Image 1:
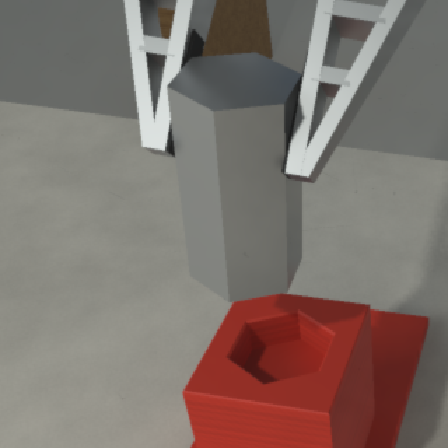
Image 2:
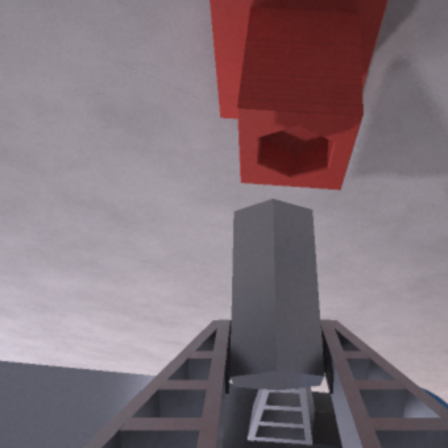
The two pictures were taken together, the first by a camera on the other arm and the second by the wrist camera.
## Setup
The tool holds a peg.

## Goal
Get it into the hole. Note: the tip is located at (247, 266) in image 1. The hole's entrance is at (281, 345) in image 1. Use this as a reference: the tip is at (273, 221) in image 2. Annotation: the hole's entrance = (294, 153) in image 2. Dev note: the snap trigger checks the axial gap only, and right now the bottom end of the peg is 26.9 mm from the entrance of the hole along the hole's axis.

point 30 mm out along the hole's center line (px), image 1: (269, 256)
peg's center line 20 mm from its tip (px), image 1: (243, 199)
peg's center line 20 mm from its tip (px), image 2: (274, 279)
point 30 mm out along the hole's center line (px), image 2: (290, 229)
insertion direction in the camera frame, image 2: [0.08, -0.88, 0.48]
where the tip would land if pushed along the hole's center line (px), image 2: (278, 154)
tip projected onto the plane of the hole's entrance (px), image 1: (260, 344)
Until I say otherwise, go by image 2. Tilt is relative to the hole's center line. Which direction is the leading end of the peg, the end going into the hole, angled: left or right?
left
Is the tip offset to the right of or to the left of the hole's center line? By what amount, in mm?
left, 6 mm
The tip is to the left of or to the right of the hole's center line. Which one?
left
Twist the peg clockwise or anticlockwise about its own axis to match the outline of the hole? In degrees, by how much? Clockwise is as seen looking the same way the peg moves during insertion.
clockwise, 3°
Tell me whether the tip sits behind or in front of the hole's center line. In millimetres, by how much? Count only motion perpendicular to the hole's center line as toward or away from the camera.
behind, 1 mm
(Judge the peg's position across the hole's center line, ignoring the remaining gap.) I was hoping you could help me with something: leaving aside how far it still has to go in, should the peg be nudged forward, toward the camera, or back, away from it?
forward
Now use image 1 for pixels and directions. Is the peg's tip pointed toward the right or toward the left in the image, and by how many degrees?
Toward the left, 4°
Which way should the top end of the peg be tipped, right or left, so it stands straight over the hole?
It should be tipped left.
